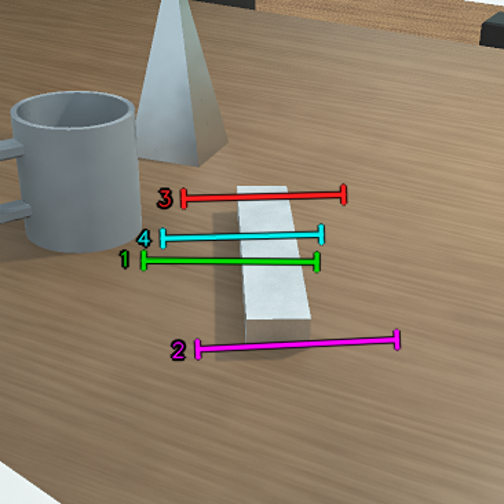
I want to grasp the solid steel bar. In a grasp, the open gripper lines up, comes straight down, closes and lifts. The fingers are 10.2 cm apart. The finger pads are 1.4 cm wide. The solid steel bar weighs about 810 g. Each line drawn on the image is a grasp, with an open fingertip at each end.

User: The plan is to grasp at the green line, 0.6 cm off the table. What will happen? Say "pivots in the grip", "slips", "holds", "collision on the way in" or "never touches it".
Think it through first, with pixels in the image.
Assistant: Open fingertips: (143, 260) and (316, 262)
Way in: clear.
The fingers overlap it by 1.3 cm from their tips.
Width at the pads: 3.2 cm
Once gripped, the pads press on it head-on.
Weight: about 810 g
Center of mass: (269, 257), 0.2 cm horizontally from the middle of where it's gripped
The pads can hold that.
Answer: holds
